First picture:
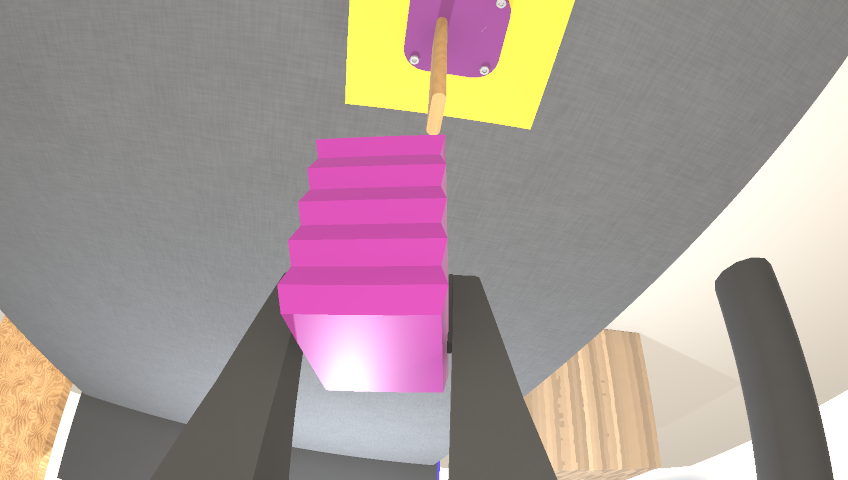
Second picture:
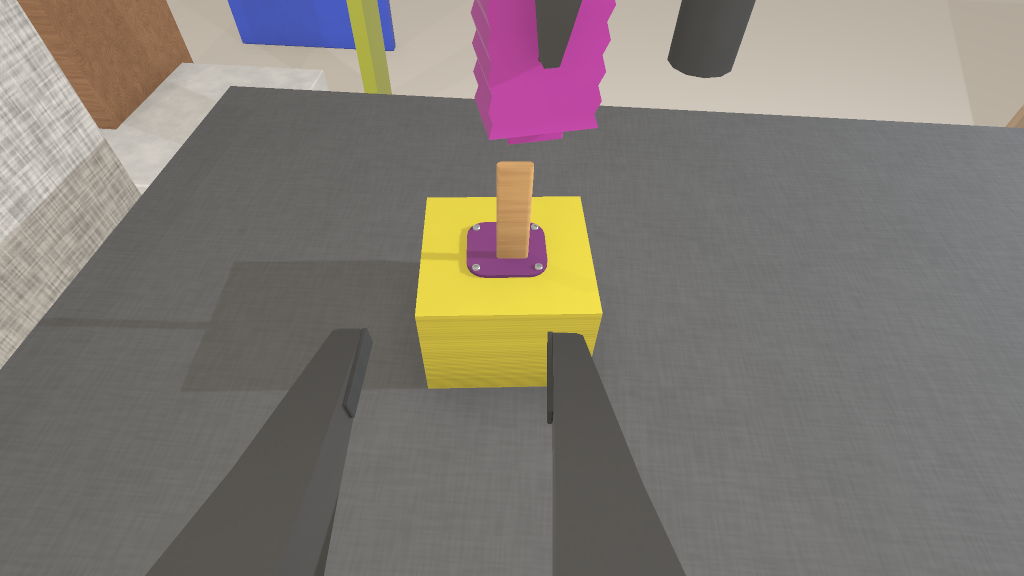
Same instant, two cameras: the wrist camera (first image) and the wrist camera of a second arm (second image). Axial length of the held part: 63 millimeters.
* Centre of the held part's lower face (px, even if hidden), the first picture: (390, 171)
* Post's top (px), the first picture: (436, 114)
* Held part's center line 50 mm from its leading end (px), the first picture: (377, 312)
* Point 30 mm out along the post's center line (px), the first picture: (433, 175)
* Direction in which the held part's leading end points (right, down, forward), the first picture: [0.02, -0.77, 0.63]
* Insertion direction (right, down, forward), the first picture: [0.05, -0.78, 0.63]
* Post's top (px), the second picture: (515, 164)
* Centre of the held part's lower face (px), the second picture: (532, 135)
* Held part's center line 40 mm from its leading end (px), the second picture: (537, 40)
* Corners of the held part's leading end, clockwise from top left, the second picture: (503, 132), (555, 126), (562, 139), (508, 145)
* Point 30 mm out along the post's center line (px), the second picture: (517, 107)
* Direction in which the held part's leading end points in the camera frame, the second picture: [-0.01, 0.67, 0.74]
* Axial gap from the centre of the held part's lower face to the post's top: 24.1 mm
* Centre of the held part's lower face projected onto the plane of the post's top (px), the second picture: (529, 180)
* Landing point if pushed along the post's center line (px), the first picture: (397, 124)
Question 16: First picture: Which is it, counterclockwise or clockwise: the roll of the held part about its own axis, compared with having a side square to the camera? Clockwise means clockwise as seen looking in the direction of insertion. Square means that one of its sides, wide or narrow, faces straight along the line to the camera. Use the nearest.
Counterclockwise
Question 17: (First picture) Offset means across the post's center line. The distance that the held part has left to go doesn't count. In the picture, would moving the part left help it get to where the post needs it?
No
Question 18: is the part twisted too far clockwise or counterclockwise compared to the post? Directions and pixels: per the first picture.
counterclockwise
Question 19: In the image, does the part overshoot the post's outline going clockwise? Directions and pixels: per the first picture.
No.
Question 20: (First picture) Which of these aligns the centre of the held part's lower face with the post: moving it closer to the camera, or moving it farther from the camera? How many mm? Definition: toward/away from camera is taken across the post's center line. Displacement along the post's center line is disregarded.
Closer, 5.6 mm
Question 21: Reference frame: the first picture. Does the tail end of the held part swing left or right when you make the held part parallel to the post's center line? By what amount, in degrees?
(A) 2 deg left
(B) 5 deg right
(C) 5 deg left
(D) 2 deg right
A
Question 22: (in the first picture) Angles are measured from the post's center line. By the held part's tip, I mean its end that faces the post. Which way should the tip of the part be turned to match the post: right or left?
Right
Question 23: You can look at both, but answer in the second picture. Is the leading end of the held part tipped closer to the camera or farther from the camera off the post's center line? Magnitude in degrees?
Closer, 1 deg
